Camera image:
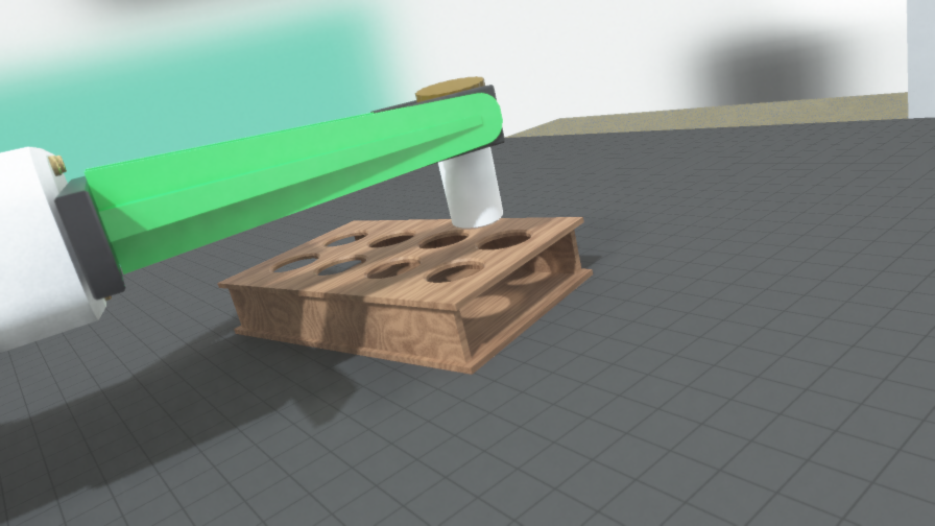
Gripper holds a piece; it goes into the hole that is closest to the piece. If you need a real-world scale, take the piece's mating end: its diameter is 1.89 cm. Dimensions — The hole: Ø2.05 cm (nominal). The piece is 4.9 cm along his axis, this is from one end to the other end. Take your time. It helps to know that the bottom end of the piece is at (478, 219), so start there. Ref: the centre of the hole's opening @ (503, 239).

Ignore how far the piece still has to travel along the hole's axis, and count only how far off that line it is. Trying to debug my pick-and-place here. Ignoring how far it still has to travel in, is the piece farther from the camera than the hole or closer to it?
Closer

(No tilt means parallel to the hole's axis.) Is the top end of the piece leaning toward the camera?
Yes

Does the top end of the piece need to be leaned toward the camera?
No

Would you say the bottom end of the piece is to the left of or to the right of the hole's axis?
Left

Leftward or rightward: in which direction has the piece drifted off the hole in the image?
Leftward

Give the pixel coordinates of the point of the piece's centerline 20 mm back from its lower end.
(466, 167)

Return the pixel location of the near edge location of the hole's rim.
(505, 247)

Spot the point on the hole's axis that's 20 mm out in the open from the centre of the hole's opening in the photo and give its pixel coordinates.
(492, 187)

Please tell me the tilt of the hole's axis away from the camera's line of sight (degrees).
74°

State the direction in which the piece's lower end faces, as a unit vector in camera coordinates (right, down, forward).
[0.20, 0.89, 0.41]

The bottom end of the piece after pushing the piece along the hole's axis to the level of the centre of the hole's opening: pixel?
(484, 246)
